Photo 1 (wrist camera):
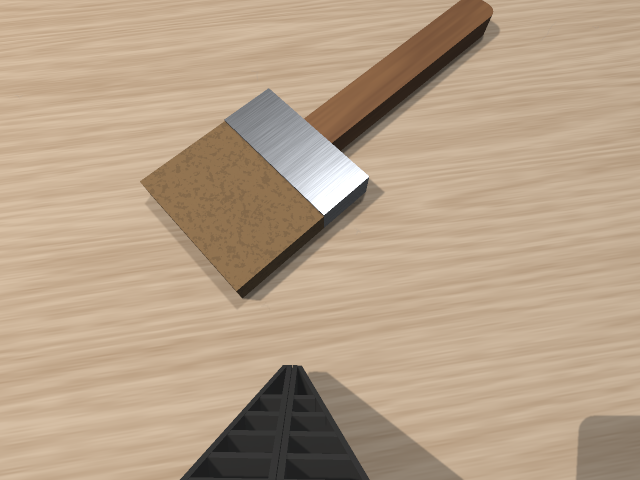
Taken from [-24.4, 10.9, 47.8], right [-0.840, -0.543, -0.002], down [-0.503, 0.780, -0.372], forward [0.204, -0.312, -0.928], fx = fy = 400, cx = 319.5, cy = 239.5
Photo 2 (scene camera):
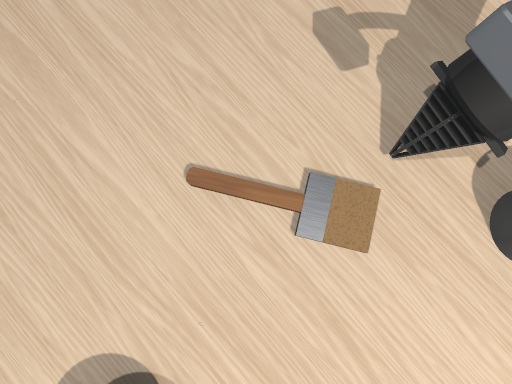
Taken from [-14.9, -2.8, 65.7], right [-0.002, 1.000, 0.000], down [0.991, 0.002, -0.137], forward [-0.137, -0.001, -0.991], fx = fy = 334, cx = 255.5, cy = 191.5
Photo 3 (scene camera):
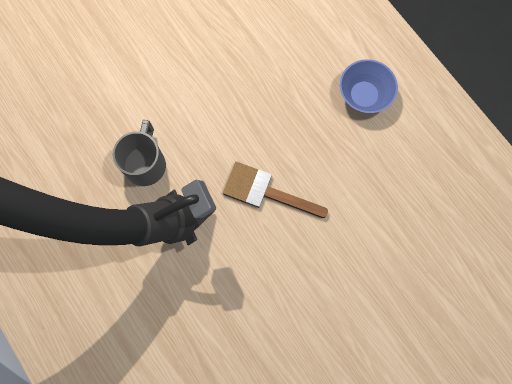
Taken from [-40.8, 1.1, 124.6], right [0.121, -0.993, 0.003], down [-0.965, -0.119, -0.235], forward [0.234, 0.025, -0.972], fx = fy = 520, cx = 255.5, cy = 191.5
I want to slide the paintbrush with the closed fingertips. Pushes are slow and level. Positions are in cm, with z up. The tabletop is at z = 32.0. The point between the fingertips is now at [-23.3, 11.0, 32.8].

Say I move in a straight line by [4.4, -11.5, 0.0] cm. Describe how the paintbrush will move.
It slides, and turns counterclockwise by about 25° (seen from above).

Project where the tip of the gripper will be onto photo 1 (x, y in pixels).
[354, 109]

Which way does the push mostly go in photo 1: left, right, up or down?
up

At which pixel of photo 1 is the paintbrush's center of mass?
[313, 142]
